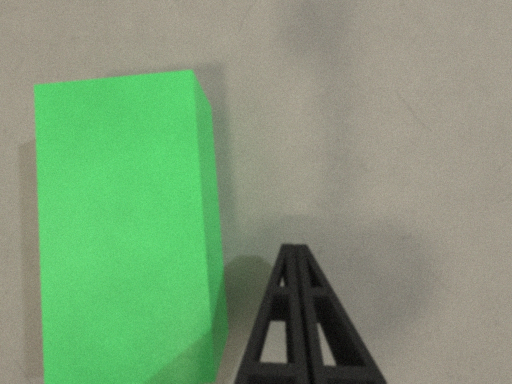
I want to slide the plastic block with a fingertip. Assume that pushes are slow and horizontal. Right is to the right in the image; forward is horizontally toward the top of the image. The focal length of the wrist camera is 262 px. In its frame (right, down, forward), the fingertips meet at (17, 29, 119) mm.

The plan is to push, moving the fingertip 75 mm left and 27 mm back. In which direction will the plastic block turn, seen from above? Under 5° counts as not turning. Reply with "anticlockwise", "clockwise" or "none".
clockwise

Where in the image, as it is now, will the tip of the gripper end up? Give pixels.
(126, 314)

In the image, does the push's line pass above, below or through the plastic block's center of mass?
Below it
